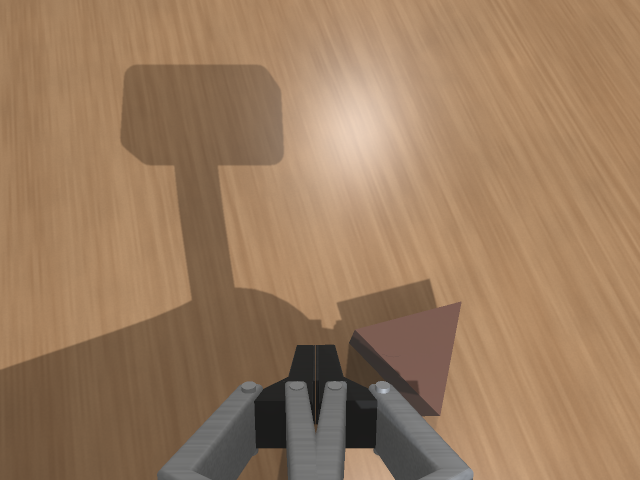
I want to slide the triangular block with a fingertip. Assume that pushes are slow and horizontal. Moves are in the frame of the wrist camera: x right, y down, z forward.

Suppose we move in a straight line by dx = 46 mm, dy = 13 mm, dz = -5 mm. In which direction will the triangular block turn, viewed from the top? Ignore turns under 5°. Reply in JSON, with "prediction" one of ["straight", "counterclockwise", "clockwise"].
{"prediction": "counterclockwise"}

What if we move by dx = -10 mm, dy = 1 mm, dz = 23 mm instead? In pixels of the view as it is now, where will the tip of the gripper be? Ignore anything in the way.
(293, 352)

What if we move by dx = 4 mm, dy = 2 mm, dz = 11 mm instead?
(324, 362)

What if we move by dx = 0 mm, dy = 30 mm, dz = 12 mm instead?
(316, 427)

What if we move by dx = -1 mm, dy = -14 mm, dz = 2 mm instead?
(313, 327)

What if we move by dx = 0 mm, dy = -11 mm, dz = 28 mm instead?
(316, 322)

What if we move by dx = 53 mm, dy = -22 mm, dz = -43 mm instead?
(494, 331)
